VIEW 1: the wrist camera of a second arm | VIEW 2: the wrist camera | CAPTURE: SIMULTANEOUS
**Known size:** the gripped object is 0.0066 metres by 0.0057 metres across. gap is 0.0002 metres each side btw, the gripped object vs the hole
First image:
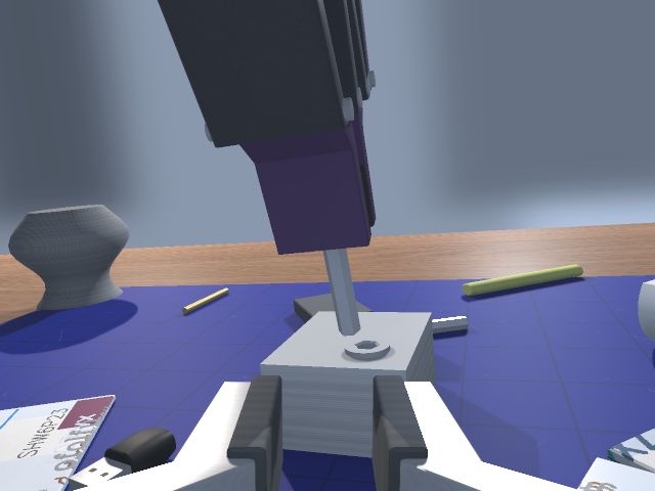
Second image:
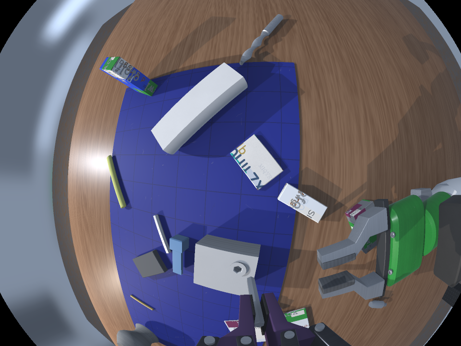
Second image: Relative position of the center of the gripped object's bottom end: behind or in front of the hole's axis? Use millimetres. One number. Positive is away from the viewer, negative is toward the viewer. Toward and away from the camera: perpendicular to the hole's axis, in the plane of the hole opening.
0

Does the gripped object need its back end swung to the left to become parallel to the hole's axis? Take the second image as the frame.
yes

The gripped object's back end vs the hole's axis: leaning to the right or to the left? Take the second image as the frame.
right

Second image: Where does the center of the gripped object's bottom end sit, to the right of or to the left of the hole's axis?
right
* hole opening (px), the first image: (367, 344)
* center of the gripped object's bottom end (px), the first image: (350, 331)
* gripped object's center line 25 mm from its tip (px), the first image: (335, 253)
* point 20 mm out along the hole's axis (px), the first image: (362, 283)
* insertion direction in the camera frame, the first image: [0.09, 0.98, 0.16]
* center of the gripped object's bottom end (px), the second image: (250, 279)
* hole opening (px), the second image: (237, 269)
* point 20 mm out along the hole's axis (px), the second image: (232, 282)
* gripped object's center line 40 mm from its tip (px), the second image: (257, 316)
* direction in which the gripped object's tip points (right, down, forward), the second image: [0.00, 0.00, 1.00]
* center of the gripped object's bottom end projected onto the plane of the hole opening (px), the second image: (251, 273)
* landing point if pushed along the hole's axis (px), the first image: (352, 359)
